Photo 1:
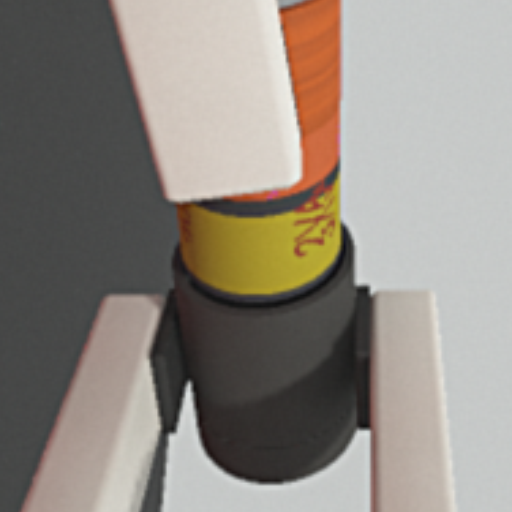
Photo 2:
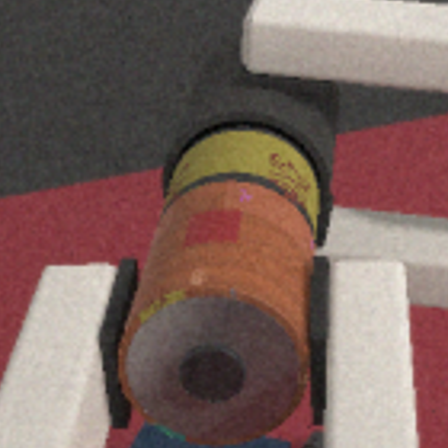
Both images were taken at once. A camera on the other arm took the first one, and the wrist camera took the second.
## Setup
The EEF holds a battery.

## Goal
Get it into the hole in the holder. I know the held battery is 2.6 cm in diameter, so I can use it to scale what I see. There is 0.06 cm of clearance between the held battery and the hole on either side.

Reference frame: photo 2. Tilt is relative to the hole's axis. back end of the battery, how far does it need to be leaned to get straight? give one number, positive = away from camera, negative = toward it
+2°

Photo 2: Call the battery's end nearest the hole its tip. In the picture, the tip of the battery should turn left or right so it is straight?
right

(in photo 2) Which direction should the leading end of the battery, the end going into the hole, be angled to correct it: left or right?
right

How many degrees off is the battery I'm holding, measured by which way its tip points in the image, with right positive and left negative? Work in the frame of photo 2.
-2°
